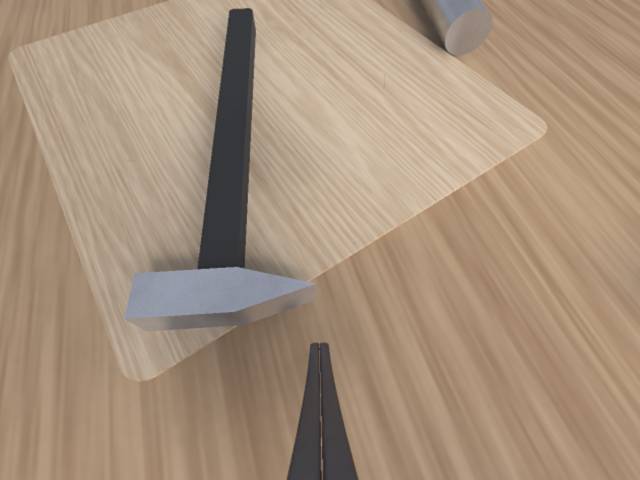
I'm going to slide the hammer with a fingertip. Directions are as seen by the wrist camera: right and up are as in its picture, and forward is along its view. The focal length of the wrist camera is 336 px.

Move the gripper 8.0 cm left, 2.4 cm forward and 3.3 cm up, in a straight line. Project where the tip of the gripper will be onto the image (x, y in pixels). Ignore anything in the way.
(163, 266)

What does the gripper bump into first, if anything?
The hammer

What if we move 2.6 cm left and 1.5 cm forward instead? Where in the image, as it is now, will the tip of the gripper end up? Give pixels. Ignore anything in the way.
(266, 336)

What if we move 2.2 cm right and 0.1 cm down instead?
(369, 347)

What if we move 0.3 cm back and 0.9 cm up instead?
(319, 327)
